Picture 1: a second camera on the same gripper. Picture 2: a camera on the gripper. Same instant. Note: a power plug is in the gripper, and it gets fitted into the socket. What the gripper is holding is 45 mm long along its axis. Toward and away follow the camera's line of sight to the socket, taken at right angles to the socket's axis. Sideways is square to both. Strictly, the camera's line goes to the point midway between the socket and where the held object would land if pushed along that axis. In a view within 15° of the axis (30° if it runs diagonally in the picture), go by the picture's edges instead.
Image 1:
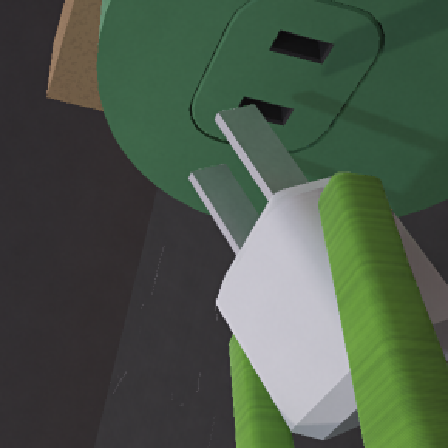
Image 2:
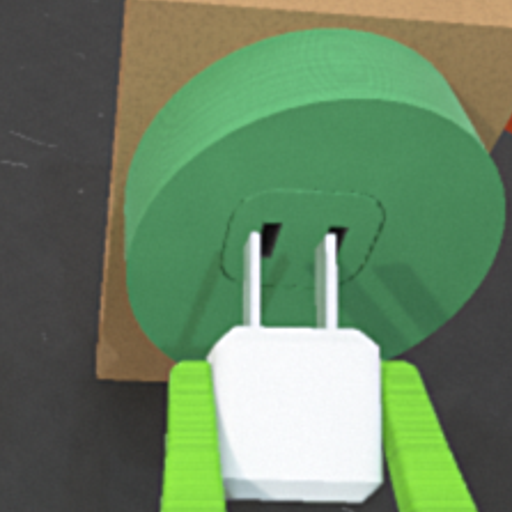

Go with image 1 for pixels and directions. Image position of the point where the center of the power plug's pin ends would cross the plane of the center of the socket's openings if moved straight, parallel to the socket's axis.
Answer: (217, 97)
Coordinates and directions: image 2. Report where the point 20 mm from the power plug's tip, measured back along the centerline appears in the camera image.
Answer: (289, 352)
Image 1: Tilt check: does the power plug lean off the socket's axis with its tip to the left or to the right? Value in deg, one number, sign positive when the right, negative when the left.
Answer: -25.7
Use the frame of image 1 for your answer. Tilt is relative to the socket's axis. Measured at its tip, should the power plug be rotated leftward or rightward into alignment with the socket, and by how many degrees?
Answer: Rightward, 25.7°
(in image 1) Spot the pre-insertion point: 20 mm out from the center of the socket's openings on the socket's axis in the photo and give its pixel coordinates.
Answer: (291, 178)
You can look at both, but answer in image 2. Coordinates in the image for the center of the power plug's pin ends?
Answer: (288, 239)
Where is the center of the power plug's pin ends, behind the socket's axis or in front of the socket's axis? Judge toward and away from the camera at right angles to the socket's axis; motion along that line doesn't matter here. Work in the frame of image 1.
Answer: behind
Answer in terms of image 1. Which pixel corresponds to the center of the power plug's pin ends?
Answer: (219, 140)
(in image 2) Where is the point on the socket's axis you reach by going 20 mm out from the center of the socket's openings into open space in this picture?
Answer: (319, 317)
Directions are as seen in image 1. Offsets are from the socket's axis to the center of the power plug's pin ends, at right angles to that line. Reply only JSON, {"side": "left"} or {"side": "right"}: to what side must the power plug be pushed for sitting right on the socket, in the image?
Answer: {"side": "right"}
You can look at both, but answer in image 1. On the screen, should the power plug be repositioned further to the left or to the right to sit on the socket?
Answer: It should be repositioned further to the right.
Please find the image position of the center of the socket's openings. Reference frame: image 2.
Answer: (299, 242)
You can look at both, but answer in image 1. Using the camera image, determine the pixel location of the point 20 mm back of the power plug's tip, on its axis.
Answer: (287, 245)
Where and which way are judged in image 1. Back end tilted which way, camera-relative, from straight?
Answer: Away from the camera.
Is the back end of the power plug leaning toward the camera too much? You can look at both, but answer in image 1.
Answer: No
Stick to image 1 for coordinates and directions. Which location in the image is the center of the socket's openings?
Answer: (282, 80)
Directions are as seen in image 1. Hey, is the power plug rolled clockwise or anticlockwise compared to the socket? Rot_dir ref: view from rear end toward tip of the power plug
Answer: anticlockwise
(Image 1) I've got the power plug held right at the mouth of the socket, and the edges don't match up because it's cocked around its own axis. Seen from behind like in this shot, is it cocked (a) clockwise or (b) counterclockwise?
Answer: b
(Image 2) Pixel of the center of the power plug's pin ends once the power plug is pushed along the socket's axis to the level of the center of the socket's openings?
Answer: (280, 205)
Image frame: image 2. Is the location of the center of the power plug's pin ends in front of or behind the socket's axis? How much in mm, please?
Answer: 9.8 mm in front
